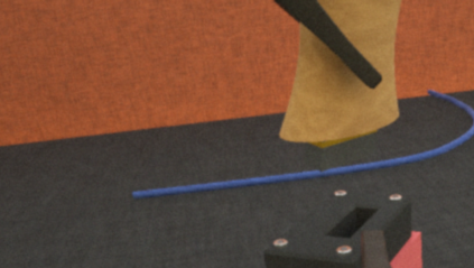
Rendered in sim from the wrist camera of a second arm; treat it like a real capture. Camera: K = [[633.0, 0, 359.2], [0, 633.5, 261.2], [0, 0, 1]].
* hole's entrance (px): [352, 220]
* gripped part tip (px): [340, 159]
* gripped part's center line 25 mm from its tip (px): [345, 92]
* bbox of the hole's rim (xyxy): [323, 205, 378, 236]
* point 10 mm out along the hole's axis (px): [350, 196]
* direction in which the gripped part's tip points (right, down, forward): [-0.09, 0.86, 0.51]
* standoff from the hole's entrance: 26.5 mm
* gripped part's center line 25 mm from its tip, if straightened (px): [334, 90]
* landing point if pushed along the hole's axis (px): [345, 226]

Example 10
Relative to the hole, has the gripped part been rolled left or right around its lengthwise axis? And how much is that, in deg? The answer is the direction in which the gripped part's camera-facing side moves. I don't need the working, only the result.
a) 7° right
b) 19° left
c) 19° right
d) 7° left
b

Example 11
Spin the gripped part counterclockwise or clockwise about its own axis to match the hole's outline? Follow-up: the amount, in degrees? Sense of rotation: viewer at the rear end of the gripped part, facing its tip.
19° counterclockwise

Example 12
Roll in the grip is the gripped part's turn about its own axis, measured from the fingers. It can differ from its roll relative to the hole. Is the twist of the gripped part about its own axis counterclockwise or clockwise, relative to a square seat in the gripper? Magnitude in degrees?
29° counterclockwise

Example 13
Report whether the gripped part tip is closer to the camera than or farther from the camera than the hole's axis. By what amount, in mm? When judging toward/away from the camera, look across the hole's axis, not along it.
5.8 mm closer

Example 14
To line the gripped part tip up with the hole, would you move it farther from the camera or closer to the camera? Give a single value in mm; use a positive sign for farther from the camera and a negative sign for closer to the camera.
5.8

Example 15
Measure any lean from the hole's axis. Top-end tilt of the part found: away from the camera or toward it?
The top end is tilted 5° toward the camera.

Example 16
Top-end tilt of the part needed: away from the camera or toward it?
The top end needs tilting 5° away from the camera.

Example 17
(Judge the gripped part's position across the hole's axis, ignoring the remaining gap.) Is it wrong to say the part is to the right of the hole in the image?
Yes

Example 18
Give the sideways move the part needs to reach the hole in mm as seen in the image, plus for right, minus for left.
+2.6 mm

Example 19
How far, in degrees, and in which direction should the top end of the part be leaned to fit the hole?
9° to the left

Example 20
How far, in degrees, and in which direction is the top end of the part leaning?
9° to the right
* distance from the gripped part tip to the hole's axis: 6.4 mm
